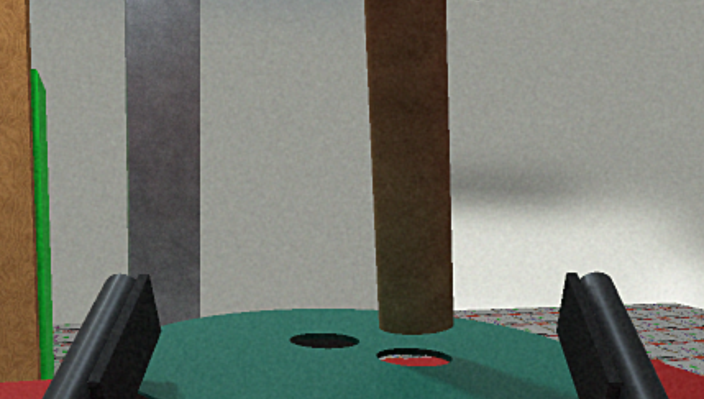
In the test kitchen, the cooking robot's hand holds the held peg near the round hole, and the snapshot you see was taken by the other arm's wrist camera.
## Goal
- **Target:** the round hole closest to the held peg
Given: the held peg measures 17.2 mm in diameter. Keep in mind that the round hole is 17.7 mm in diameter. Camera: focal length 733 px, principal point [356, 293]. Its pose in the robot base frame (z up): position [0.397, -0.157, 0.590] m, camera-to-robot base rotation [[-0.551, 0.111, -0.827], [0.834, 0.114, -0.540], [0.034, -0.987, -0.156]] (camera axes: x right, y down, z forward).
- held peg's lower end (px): [416, 325]
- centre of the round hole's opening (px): [414, 356]
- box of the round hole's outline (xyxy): [376, 347, 452, 366]
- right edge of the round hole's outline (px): [452, 358]
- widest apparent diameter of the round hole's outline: 76 px
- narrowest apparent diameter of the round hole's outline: 18 px
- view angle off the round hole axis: 76°
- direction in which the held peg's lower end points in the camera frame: [0.05, 0.98, 0.20]
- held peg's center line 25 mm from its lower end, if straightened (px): [421, 216]
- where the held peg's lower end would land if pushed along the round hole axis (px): [414, 356]
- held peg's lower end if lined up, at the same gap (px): [415, 325]
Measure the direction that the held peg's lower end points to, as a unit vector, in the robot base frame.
[-0.09, 0.05, -1.00]
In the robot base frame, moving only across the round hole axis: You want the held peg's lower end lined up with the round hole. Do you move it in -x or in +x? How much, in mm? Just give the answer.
0.2 mm +x
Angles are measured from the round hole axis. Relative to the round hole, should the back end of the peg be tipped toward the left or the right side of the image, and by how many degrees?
Toward the right side, 5 degrees
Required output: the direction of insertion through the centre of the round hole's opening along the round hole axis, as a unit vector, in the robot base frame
[0.00, 0.00, -1.00]
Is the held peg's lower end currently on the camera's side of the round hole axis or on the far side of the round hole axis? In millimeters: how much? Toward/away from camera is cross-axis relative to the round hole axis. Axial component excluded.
0.2 mm to the far side
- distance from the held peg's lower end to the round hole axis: 0.2 mm
